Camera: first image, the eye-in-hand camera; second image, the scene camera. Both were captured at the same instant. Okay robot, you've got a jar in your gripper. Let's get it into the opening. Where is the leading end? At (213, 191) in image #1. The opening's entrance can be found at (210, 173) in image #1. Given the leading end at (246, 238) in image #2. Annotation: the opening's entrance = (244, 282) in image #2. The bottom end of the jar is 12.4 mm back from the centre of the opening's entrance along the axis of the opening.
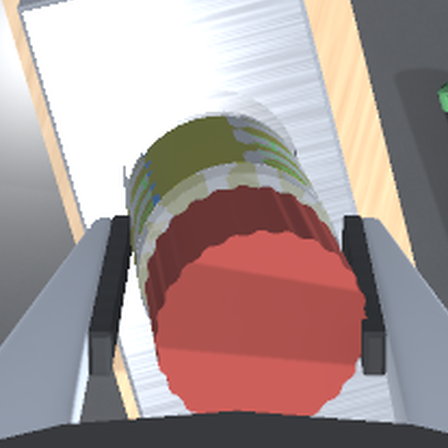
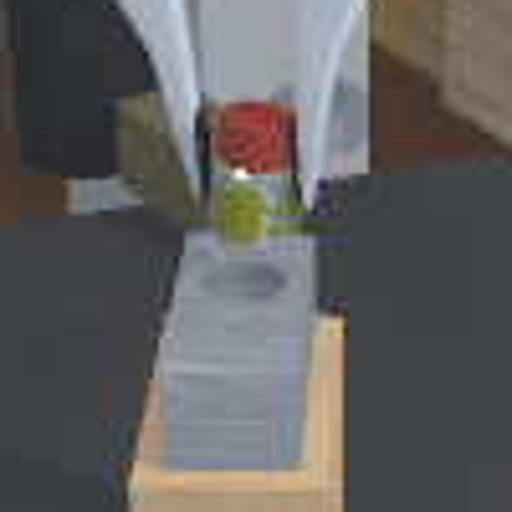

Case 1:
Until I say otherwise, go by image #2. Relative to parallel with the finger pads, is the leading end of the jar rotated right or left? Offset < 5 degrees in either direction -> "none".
left

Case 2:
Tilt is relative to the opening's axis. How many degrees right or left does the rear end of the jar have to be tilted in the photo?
6° left.

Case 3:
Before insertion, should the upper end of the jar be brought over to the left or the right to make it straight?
left

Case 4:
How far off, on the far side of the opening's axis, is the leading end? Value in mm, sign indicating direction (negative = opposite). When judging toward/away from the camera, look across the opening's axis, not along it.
2.5

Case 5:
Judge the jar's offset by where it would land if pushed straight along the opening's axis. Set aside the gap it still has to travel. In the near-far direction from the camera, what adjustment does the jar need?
Move it nearer the camera.

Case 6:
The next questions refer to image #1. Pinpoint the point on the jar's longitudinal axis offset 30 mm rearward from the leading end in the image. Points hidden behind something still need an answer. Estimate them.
(250, 299)

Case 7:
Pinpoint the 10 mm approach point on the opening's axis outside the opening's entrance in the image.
(212, 203)

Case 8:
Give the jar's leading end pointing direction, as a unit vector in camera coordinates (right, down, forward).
[-0.15, -0.16, 0.98]

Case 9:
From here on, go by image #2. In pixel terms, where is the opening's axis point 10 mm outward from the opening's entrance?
(243, 250)

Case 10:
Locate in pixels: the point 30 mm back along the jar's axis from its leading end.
(256, 140)

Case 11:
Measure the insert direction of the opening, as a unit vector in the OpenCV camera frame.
[-0.04, 0.88, 0.48]

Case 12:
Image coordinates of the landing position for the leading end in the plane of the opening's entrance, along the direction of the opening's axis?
(247, 277)

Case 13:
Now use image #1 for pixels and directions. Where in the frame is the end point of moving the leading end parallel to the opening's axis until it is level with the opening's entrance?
(210, 154)

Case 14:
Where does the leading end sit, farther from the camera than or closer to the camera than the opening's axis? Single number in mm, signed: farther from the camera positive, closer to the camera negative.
-2.7

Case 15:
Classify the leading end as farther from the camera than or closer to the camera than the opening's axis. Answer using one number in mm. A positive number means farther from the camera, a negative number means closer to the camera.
-2.7
